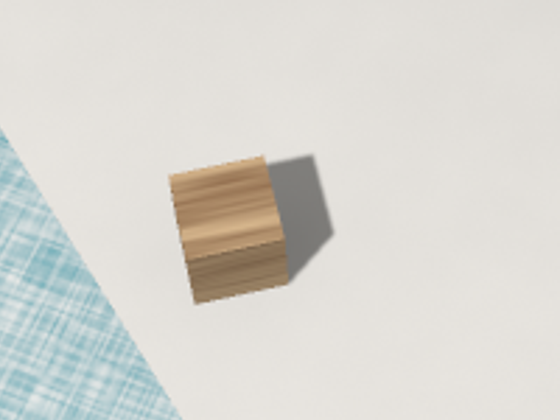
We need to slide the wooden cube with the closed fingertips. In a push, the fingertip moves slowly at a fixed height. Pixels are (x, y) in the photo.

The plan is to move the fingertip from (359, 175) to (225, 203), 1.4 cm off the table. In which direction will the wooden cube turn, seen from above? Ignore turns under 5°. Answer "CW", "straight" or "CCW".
CCW
